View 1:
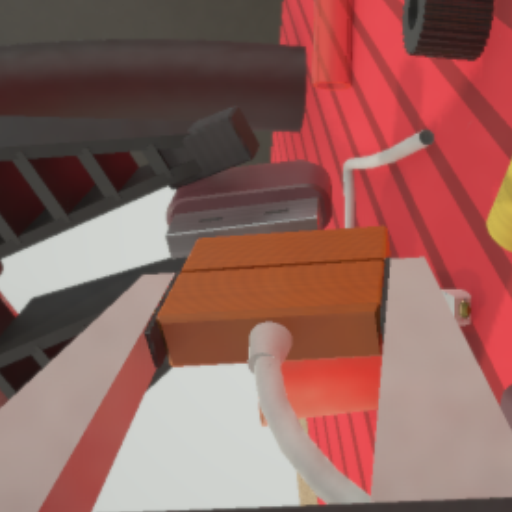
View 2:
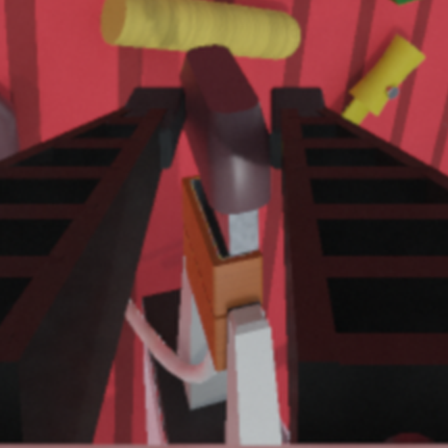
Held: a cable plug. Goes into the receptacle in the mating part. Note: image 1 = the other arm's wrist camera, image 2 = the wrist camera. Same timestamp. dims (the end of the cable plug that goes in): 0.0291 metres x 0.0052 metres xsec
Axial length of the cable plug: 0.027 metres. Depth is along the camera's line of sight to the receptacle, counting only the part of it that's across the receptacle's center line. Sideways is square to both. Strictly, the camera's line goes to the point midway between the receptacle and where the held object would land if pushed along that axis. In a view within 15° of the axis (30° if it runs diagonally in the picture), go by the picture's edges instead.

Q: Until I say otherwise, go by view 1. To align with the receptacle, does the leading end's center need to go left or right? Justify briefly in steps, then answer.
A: Leading end at (243, 238), receptacle at (295, 256)
Gap along the axis ≈ 10.1 mm
Pushed straight in, it lands at (231, 266)
Its miss has a component of 56.3 px left
Scale that way ≈ 5.67 px/mm
Offset = 56.3 / 5.67 = 9.9 mm
Final answer: right
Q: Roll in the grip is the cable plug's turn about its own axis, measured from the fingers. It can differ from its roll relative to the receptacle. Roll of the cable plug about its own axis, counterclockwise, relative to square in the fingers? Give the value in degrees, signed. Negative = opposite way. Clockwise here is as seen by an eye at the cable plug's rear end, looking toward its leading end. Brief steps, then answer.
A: Across its leading end, its midline runs from (167, 247) to (319, 228)
Square in the fingers, that would run from (176, 267) to (312, 208)
So it's rolled about 18° counterclockwise
Final answer: 18
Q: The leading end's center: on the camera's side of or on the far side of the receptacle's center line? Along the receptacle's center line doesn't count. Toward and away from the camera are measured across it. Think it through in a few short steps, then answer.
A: View 1: leading end at (243, 238), receptacle at (295, 256)
View 2: leading end at (224, 200), receptacle at (217, 213)
Let g be the gap along the axis, d the offset away from view 1's camera, and s the offset to the right in view 1
s ≈ -9.9 mm
In view 1 it looks 0.7 mm out along the axis: 0.54 g - 0.84 d - 0.06 s = 0.7
In view 2 it looks 2.2 mm out along the axis: 0.84 g - 0.34 d + 0.42 s = 2.2
Solving: g = 10.2 mm, d = 6.4 mm
Final answer: far side
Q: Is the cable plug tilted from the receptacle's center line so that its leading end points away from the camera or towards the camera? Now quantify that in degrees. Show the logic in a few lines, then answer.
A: Leading end at (243, 238)
20 mm back along its center line: (254, 196)
If it were straight, that would be at (263, 191)
The difference has a component of 7.1 px away from the camera
At about 4.09 px/mm, that's 7.1 / 4.09 = 1.7 mm
Its rear end leans asin(1.7 / 20) = 5° that way, so its leading end points towards the camera
Final answer: towards, 5°
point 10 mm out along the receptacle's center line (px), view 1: (303, 228)
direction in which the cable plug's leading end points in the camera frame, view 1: [0.07, 0.42, -0.90]
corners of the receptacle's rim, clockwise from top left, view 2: (190, 180), (215, 176), (250, 252), (221, 258)
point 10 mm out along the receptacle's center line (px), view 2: (217, 170)
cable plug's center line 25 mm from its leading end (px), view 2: (220, 86)
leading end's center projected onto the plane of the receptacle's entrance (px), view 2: (225, 247)
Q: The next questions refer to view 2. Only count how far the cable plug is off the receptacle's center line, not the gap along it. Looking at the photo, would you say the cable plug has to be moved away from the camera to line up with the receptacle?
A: Yes
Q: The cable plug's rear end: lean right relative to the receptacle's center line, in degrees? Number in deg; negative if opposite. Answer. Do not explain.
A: -1
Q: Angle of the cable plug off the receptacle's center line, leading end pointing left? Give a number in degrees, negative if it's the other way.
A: -1
